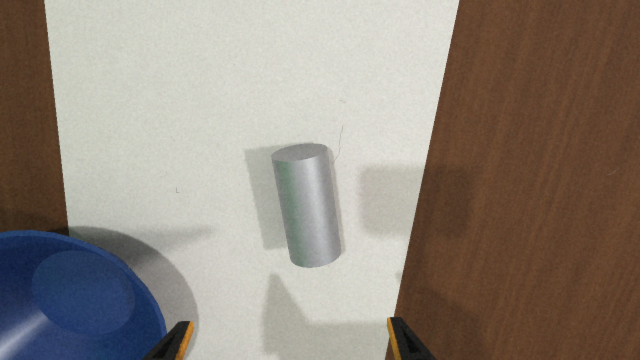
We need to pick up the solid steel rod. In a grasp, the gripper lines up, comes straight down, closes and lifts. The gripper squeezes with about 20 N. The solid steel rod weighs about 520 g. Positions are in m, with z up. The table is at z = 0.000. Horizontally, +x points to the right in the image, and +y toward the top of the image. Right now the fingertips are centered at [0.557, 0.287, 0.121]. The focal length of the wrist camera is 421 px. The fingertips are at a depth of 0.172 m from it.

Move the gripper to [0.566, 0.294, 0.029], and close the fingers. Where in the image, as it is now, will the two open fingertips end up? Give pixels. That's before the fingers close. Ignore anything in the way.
[246, 213] and [376, 211]

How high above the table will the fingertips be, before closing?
0.029 m

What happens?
It slips out of the fingers as they lift.
